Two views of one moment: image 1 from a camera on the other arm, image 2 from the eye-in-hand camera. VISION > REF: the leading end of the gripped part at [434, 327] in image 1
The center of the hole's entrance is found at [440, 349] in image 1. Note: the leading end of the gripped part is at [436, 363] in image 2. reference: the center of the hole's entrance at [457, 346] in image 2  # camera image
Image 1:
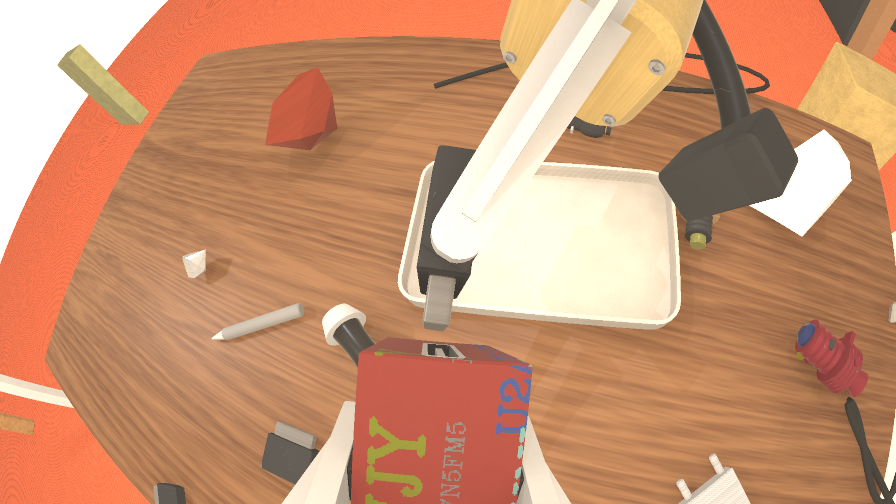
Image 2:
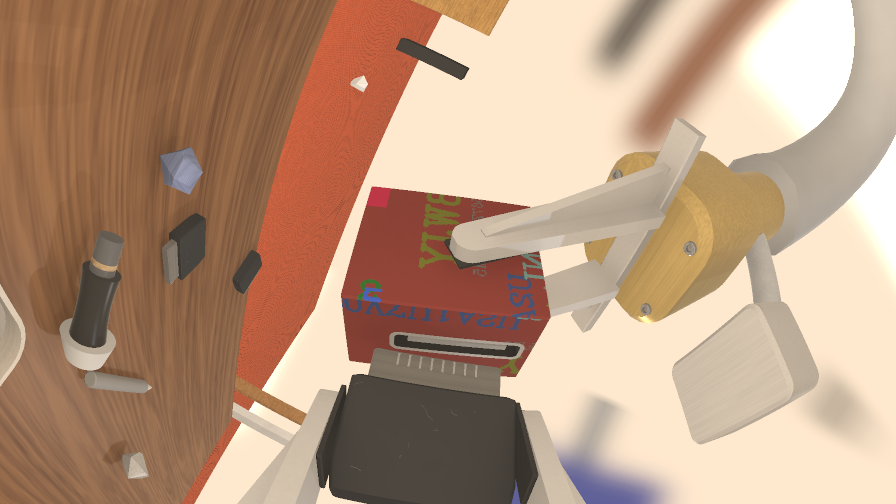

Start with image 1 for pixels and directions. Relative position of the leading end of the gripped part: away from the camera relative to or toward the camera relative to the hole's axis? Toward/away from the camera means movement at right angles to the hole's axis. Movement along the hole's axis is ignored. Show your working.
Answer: Image 1: leading end at [434, 327], hole at [440, 349]
Image 2: leading end at [436, 363], hole at [457, 346]
Let g be the gap along the axis, d the offset away from image 1's camera, and s the offset to the right in image 1
s ≈ -1.8 mm
In image 1 it looks 5.0 mm out along the axis: 1.0 g + 0.08 d = 5.0
In image 2 it looks -5.1 mm across the axis (right is positive): -0.98 d + 0.18 s = -5.1
Solving: g = 4.6 mm, d = 4.9 mm
Answer: away

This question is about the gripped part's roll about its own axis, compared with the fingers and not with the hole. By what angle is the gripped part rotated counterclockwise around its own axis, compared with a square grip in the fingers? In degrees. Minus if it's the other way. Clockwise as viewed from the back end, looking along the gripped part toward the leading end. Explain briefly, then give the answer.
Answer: Across its leading end, its midline runs from [423, 325] to [446, 329]
Square in the fingers, that would run from [423, 325] to [445, 329]
So it's rolled about 2° clockwise
Answer: -2

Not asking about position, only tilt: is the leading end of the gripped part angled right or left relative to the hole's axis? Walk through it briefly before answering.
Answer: Leading end at [434, 327]
30 mm back along its center line: [451, 208]
If it were straight, that would be at [445, 205]
The difference has a component of 6.8 px right
At about 4.0 px/mm, that's 6.8 / 4.0 = 1.7 mm
Its back end leans asin(1.7 / 30) = 3° that way, so its leading end points left
Answer: left

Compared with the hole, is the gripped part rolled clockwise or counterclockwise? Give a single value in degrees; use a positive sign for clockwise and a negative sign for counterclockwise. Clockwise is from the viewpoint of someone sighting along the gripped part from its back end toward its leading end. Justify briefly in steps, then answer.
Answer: Across its leading end, its midline runs from [423, 325] to [446, 329]
Matched to the hole, that would run from [423, 325] to [445, 329]
So it's rolled about 1° clockwise
Answer: +1

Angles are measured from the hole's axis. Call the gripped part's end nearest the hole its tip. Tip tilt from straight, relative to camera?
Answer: 4° toward the camera.

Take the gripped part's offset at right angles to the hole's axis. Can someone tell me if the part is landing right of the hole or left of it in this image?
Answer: It's landing left of it.

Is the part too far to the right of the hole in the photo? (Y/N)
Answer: N
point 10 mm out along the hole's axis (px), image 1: [444, 305]
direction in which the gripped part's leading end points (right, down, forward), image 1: [-0.14, 0.97, -0.22]
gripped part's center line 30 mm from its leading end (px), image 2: [422, 475]
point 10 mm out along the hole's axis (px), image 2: [456, 380]
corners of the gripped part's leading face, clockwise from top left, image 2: [374, 346], [501, 367], [496, 378], [374, 358]
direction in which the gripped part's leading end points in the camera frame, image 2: [0.09, -0.66, 0.74]
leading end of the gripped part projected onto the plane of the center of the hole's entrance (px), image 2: [437, 348]
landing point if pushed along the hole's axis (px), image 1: [432, 347]

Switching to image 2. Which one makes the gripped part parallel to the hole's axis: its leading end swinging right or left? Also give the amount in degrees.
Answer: left, 3°
